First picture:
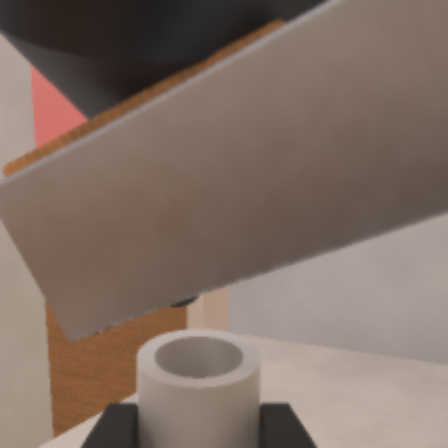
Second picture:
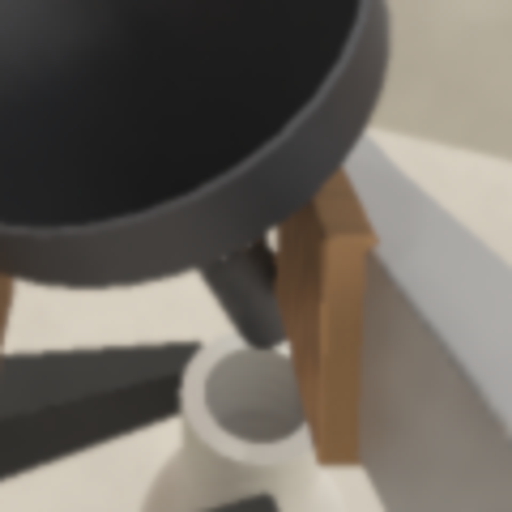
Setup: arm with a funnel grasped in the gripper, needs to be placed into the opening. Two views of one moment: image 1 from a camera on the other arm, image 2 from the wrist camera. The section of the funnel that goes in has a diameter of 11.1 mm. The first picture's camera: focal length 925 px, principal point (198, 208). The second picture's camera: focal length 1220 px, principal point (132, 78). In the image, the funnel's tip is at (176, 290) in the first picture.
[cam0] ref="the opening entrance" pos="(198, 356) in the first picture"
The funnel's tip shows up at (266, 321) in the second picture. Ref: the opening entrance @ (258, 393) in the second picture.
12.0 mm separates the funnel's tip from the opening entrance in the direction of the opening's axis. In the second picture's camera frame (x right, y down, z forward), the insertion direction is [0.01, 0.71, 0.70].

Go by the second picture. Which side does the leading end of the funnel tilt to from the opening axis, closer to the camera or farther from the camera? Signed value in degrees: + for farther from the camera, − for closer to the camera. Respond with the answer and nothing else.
8
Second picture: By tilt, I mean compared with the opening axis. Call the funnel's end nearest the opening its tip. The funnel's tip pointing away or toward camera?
away
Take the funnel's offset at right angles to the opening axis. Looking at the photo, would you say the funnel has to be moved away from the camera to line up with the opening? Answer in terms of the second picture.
No
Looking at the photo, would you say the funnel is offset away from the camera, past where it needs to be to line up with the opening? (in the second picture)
Yes
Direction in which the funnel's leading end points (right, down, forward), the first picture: [0.01, 0.80, 0.60]
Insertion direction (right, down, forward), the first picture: [0.00, 0.95, 0.32]
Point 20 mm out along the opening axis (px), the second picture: (267, 315)
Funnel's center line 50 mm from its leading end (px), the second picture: (162, 116)
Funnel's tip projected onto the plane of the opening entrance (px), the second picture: (261, 367)
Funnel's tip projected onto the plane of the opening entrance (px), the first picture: (176, 350)
